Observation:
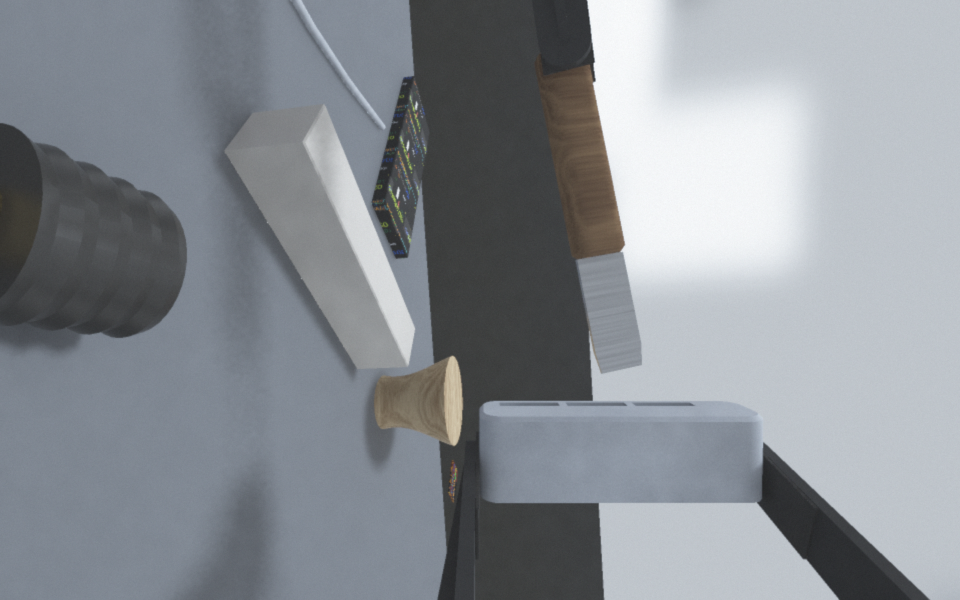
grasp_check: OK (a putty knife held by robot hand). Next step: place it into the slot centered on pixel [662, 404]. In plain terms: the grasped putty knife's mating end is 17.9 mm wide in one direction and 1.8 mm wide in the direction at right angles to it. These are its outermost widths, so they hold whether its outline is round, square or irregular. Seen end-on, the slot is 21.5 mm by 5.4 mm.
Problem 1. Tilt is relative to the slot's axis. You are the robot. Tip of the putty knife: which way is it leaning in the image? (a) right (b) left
a

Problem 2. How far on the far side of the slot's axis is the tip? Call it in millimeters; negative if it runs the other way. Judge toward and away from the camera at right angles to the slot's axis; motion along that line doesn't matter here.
-5.3

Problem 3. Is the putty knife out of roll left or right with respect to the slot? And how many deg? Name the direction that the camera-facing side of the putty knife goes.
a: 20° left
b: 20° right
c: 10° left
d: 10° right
d

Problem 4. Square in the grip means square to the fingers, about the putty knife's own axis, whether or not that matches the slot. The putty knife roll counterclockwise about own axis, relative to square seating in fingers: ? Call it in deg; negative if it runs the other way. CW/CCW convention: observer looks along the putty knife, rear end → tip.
+25
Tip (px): (621, 369)
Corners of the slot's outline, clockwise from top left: (630, 402), (689, 402), (695, 406), (635, 406)
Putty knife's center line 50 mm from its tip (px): (595, 233)
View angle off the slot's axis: 77°
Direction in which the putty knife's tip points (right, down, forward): [0.19, 0.98, -0.03]
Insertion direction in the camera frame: [0.00, 1.00, 0.03]
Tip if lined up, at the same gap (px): (663, 369)
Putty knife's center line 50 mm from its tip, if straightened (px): (623, 230)
